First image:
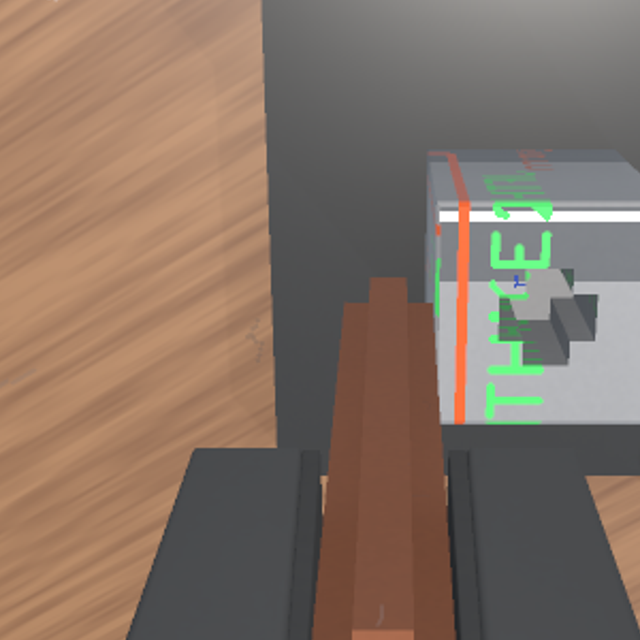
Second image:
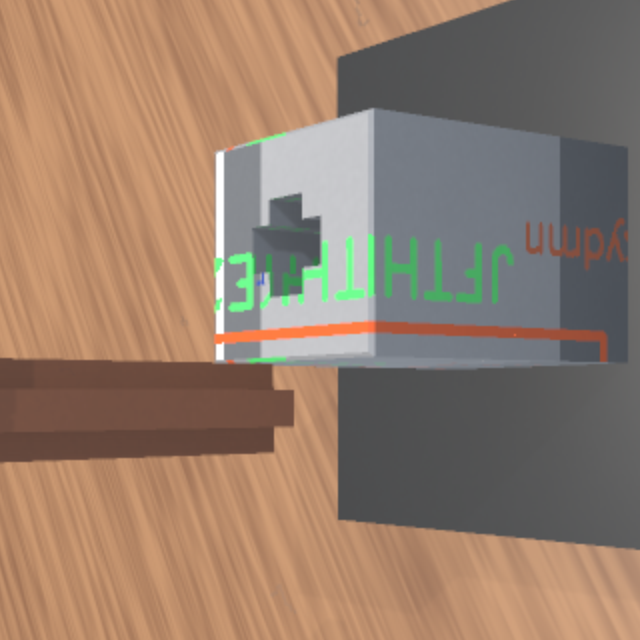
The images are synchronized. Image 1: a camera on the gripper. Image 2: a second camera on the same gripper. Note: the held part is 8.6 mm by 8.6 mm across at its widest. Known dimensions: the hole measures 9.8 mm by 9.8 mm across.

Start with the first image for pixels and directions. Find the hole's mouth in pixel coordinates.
(547, 317)

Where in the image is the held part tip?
(388, 319)

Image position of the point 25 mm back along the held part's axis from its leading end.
(387, 423)

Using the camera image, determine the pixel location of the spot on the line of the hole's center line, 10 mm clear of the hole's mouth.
(559, 344)

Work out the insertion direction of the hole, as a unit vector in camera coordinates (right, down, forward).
[0.00, -0.43, 0.90]

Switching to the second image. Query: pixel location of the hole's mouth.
(285, 245)

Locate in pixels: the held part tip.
(260, 408)

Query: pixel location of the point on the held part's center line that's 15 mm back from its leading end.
(144, 409)

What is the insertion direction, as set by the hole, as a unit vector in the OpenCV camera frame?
[0.87, 0.00, 0.49]

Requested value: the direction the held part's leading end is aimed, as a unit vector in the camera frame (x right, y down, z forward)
[0.82, -0.01, 0.57]

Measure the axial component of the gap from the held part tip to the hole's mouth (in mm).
2.9

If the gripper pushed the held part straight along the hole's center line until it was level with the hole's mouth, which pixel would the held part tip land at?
(282, 408)

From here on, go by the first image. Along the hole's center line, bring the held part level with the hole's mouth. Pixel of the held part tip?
(388, 312)

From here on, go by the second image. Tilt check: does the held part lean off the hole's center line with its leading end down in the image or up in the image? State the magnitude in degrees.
0°

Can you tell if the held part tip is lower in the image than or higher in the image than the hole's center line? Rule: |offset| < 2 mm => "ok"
lower

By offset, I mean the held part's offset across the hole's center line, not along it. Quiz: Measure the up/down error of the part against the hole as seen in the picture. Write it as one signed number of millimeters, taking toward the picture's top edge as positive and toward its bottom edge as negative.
-16.0 mm

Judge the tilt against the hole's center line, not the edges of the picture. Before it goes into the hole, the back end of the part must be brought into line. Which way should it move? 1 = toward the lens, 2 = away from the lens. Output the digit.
2

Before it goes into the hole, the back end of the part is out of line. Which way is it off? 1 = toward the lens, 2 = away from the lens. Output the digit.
1

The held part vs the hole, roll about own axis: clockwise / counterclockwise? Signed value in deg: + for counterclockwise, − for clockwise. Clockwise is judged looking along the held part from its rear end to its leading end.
0

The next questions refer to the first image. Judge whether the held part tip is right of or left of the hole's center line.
left

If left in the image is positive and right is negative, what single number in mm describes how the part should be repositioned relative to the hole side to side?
-16.0 mm
